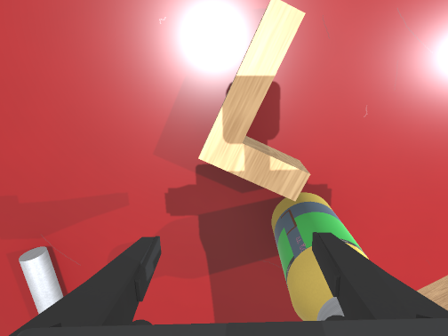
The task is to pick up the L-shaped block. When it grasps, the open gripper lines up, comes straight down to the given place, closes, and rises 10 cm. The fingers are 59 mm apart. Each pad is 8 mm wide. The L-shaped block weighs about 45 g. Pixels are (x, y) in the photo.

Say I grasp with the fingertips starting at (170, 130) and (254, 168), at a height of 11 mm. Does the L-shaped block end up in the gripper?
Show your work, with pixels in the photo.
Way in: a finger hits the L-shaped block at (256, 183).
Answer: No
